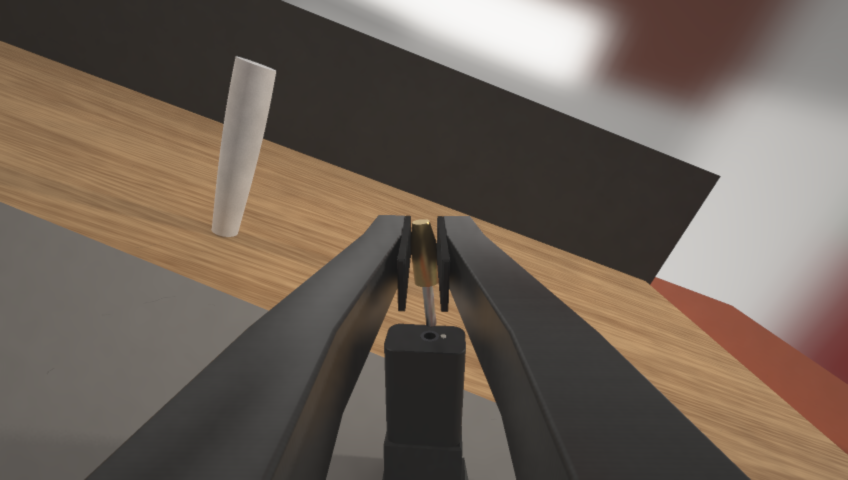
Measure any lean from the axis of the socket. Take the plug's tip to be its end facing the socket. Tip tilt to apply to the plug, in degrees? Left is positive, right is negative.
+6.0°
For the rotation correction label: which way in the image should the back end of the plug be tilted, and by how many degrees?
Right, 6.0°
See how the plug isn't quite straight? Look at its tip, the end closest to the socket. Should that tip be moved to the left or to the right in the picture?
Left
